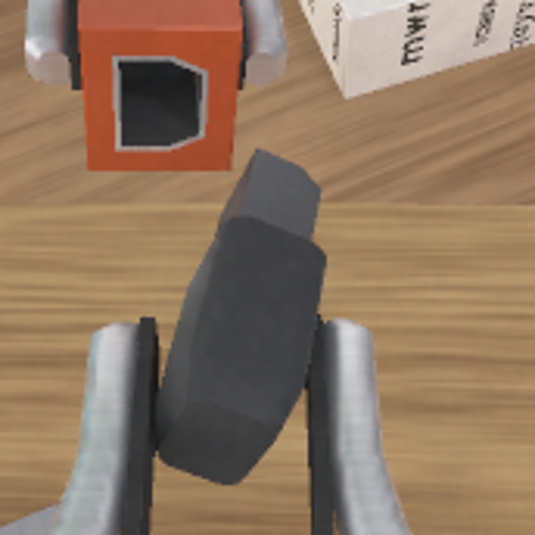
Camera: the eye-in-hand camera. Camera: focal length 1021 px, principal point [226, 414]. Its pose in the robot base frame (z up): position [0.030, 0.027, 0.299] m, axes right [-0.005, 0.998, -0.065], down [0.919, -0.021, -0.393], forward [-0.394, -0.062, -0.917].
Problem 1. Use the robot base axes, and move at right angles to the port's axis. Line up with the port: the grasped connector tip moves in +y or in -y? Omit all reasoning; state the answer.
-y
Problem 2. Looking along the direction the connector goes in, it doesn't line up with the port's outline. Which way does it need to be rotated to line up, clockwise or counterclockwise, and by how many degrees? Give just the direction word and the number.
counterclockwise 17
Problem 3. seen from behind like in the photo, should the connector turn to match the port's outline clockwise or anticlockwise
anticlockwise
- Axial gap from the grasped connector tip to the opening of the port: 10.5 mm
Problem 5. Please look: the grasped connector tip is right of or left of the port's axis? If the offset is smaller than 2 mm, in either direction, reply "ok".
Right
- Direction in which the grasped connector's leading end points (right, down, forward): [0.18, -0.80, 0.57]
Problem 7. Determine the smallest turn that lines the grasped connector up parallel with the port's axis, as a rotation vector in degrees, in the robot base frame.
[-3, 2, 15]
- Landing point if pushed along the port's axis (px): [265, 139]
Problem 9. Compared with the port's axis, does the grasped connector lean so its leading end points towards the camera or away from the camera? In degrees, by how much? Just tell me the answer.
Away, 2 degrees
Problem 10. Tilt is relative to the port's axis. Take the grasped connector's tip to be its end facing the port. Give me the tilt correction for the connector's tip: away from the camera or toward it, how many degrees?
Toward the camera, 2°
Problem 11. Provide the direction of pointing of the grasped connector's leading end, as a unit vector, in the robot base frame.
[-0.96, 0.17, -0.22]
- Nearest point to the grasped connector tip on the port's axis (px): [164, 161]
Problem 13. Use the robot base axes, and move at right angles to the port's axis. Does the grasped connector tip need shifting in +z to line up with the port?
Yes
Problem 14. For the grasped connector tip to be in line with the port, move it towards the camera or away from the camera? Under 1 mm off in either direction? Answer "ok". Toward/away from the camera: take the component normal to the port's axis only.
Towards
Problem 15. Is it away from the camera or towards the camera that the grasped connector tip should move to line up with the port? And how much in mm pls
Towards, 7.3 mm
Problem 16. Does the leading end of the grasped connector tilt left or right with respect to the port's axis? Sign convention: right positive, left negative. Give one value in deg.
15
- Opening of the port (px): [160, 105]
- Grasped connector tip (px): [273, 195]
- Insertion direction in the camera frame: [-0.08, -0.82, 0.57]
